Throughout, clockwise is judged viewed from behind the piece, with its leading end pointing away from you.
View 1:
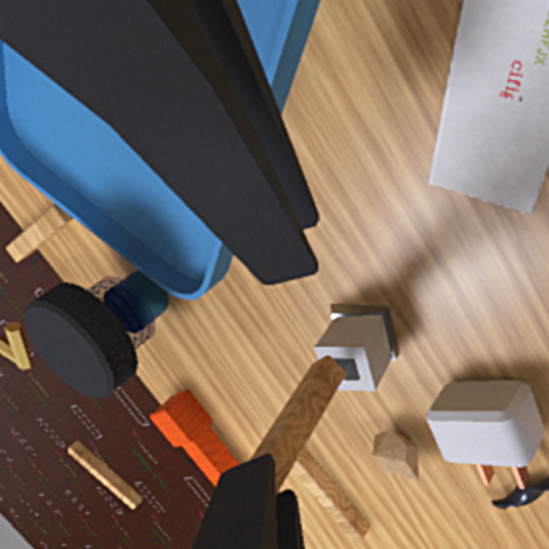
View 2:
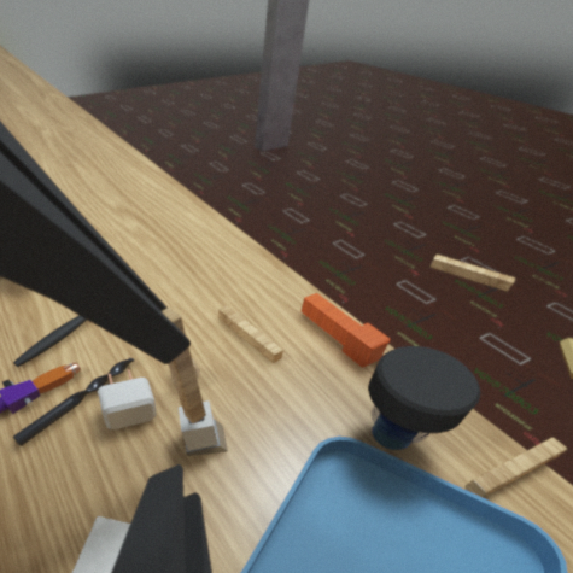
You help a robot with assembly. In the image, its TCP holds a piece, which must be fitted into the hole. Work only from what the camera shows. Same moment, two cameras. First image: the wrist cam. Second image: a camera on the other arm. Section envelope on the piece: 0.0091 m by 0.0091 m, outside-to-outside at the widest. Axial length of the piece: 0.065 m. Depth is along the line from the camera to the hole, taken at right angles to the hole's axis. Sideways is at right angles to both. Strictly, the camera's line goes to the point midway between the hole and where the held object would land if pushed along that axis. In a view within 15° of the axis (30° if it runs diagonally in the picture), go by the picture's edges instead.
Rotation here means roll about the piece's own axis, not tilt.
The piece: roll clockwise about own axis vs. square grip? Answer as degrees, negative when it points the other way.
-19
